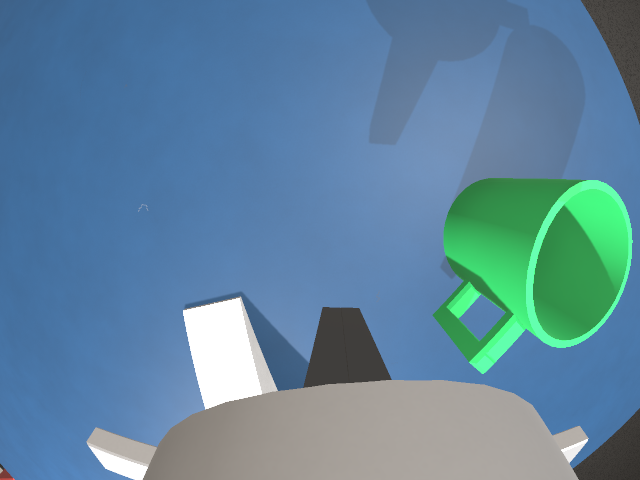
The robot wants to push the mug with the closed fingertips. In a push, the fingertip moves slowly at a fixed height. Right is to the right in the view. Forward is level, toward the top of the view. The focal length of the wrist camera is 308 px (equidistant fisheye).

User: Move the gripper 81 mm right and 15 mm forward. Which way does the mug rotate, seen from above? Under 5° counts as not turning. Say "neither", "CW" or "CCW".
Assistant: neither

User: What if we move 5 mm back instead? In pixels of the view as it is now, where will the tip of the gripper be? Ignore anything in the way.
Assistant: (339, 324)

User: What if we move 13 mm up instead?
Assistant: (342, 329)
